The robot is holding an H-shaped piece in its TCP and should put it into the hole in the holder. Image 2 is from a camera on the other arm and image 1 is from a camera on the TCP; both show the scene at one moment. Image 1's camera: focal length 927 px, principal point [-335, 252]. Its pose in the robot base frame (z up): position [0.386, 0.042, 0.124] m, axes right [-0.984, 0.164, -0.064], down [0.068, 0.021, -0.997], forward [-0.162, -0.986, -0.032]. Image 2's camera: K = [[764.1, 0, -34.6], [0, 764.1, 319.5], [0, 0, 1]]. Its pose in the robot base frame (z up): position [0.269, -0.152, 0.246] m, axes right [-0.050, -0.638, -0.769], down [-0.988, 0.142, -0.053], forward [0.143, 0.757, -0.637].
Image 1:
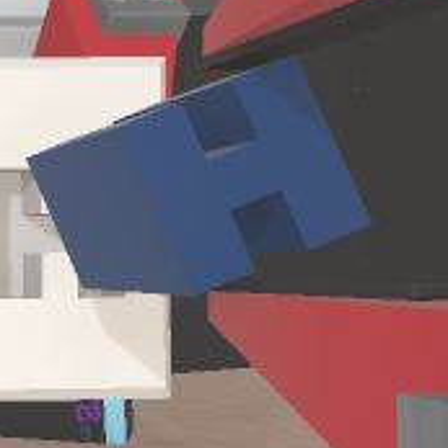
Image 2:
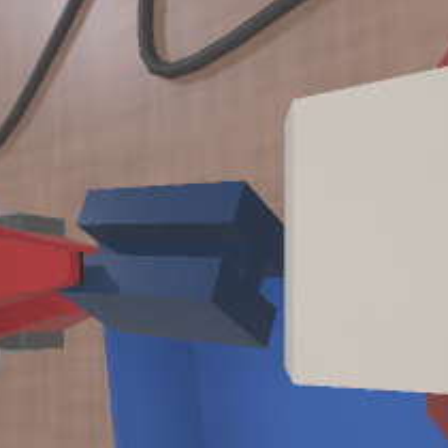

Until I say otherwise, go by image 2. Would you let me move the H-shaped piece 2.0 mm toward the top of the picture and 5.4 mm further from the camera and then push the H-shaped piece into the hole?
Not yet. Tilt the H-shaped piece's back end 4 degrees toward the bottom of the picture, pivoting on its tip. Twist it 22 degrees clockwise, as seen from its back end. Then make that move, and guide it straight in.
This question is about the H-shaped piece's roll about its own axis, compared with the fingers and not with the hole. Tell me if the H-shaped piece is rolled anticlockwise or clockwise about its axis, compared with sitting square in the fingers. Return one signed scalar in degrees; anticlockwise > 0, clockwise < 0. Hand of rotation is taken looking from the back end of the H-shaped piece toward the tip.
+22
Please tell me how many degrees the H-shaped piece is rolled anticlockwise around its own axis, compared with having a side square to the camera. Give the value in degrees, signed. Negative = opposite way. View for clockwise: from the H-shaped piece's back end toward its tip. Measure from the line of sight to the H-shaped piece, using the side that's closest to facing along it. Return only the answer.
+24
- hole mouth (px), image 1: [59, 233]
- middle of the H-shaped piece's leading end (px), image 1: [121, 195]
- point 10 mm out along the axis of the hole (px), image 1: [87, 230]
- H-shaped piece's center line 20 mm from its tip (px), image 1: [187, 184]
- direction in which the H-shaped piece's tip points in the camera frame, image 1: [0.06, 0.01, 1.00]
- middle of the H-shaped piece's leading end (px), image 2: [256, 267]
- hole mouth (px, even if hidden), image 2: [365, 249]
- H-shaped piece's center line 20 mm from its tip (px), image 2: [157, 264]
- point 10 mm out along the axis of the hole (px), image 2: [303, 253]
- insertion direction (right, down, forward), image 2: [0.67, 0.00, -0.74]
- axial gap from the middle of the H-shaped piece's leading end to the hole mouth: 15.8 mm
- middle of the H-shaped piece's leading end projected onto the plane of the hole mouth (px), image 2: [352, 262]
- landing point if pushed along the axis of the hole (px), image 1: [73, 202]
